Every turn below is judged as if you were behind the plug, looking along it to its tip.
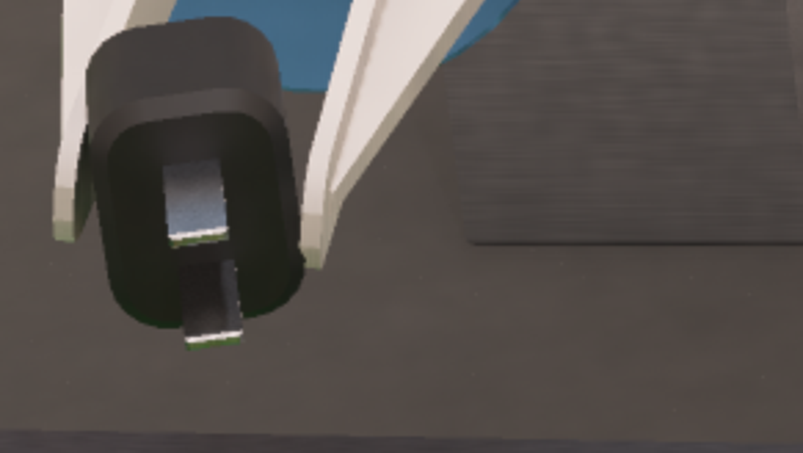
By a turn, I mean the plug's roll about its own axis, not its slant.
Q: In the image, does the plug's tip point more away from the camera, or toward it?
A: toward
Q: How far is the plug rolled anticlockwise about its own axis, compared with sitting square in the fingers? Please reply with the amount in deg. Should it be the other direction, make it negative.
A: -10
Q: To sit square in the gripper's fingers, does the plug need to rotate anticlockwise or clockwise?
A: anticlockwise
